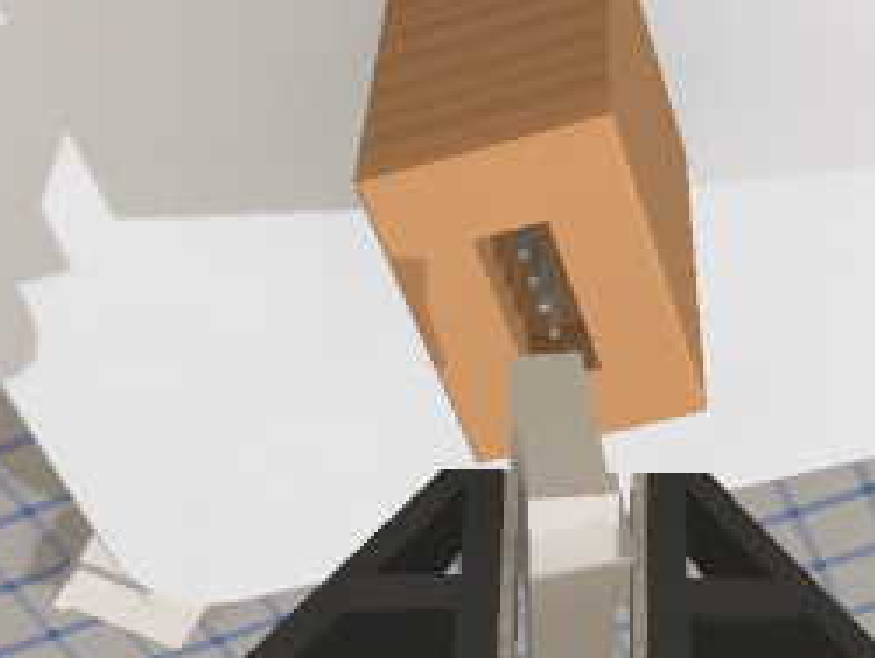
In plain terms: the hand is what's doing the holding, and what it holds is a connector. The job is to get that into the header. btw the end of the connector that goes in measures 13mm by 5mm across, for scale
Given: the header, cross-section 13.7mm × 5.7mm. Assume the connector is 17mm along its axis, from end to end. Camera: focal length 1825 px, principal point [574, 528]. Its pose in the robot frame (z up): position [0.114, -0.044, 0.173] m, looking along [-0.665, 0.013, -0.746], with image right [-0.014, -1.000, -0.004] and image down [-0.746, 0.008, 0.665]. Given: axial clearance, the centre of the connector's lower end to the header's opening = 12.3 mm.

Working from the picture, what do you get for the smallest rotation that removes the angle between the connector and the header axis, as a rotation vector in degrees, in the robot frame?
[-7, -3, 0]
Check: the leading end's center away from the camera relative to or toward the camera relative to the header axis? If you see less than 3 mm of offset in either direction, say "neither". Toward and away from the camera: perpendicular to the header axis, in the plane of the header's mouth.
neither
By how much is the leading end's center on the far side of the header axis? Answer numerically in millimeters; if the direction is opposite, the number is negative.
2
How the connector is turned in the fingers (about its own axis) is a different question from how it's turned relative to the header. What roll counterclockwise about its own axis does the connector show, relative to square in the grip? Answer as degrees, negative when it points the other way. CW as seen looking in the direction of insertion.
0.2
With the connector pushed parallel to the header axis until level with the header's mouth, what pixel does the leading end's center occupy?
[547, 327]
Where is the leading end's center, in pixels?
[544, 429]
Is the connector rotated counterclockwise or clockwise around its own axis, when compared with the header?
Clockwise
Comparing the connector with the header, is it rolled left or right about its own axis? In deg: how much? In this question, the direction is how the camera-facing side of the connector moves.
Right, 17.7 deg
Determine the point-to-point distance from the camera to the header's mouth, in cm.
13.7 cm
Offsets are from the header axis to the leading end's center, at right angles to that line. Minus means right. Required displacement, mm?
1 mm
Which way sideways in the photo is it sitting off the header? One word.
right
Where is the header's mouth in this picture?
[539, 305]
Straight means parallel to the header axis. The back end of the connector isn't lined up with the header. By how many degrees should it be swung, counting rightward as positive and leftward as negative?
-7.0°
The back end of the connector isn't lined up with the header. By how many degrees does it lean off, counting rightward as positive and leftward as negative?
+7.0°
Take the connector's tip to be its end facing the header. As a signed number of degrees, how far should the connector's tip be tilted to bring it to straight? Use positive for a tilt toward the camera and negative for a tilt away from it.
+3.1°
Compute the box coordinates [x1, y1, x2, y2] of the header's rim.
[472, 220, 602, 385]
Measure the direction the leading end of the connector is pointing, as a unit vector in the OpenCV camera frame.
[-0.12, -0.62, 0.77]
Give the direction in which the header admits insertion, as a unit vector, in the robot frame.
[0.00, 0.00, -1.00]
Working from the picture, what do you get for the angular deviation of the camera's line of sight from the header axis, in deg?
34.8 deg
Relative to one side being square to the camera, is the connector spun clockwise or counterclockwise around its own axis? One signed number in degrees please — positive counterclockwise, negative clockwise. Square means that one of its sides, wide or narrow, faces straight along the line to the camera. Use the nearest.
-8.3
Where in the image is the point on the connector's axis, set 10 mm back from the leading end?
[560, 517]
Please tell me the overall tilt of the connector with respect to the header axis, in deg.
7.6 deg
